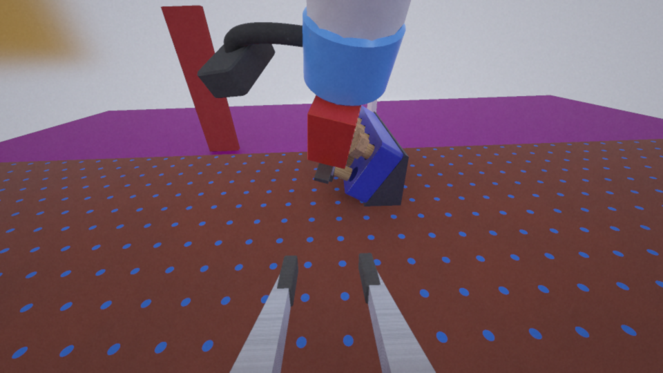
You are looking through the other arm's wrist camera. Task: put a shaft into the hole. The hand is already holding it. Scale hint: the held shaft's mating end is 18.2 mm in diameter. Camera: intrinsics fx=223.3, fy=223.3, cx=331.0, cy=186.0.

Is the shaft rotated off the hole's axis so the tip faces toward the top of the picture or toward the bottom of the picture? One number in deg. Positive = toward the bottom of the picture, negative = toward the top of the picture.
-5
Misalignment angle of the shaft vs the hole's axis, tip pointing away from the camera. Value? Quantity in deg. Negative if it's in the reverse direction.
-6
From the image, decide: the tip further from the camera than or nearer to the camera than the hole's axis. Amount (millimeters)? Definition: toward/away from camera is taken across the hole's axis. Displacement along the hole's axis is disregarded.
Hard to tell from this view: probably between 3 mm nearer and 13 mm further. I'd look again from closer, or from another side.
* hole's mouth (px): [353, 174]
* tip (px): [349, 174]
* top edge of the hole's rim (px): [357, 166]
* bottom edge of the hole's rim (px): [349, 181]
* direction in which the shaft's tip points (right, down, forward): [0.92, 0.37, 0.16]
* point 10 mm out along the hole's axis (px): [346, 170]
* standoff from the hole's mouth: 3 mm
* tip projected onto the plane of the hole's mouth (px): [350, 175]
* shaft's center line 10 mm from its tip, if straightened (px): [342, 171]
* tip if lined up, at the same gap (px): [351, 173]
